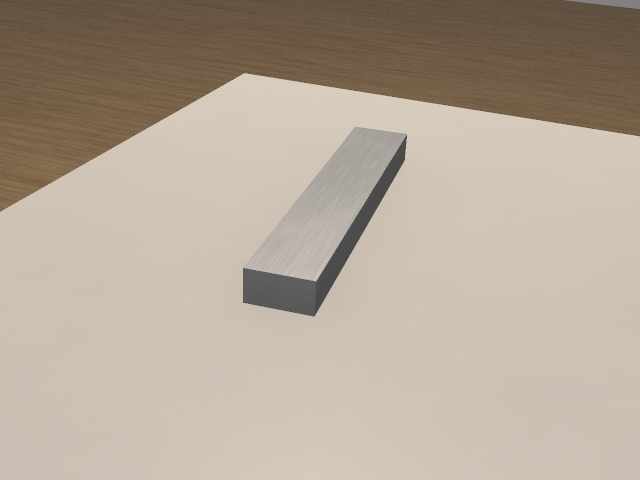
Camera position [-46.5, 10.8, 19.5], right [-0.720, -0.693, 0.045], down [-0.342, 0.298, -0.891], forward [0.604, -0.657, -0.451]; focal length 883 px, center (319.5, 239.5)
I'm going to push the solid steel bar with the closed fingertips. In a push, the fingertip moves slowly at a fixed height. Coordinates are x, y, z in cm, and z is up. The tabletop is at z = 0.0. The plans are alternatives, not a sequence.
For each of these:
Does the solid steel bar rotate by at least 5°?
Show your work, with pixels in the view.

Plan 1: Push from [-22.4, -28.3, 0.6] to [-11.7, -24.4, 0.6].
Center of mass: [338, 204]
Path: [479, 184] to [293, 146]
Looking along the push, its line passes 6.8 cm right of the center of mass.
Pushing on the right turns it counterclockwise.
Answer: Yes

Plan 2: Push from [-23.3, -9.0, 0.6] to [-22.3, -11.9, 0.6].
Center of mass: [338, 204]
Path: [223, 312] to [259, 279]
The line of the push goes through the center of mass.
That leaves almost no lever to turn it.
Answer: No

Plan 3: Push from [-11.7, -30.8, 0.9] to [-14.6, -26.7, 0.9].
Center of mass: [338, 204]
Path: [364, 119] to [356, 147]
The line of the push goes through the center of mass.
That leaves almost no lever to turn it.
Answer: No

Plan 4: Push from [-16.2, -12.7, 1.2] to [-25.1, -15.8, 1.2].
Center of mass: [338, 204]
Path: [186, 217] to [368, 264]
Looking along the push, its line passes 5.8 cm right of the center of mass.
Pushing on the right turns it counterclockwise.
Answer: Yes

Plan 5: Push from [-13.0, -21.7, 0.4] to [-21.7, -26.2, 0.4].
Center of mass: [338, 204]
Path: [276, 166] to [447, 193]
Looking along the push, its line passes 4.6 cm left of the center of mass.
Pushing on the left turns it clockwise.
Answer: Yes

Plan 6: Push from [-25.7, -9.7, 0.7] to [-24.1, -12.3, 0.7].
Center of mass: [338, 204]
Path: [279, 329] to [297, 291]
The line of the push goes through the center of mass.
That leaves almost no lever to turn it.
Answer: No

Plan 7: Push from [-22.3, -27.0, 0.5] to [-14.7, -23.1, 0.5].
Center of mass: [338, 204]
Path: [464, 190] to [314, 167]
Looking along the push, its line passes 5.0 cm right of the center of mass.
Pushing on the right turns it counterclockwise.
Answer: Yes

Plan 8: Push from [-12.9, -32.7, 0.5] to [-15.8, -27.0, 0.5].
Center of mass: [338, 204]
Path: [396, 124] to [374, 157]
The line of the push goes through the center of mass.
That leaves almost no lever to turn it.
Answer: No
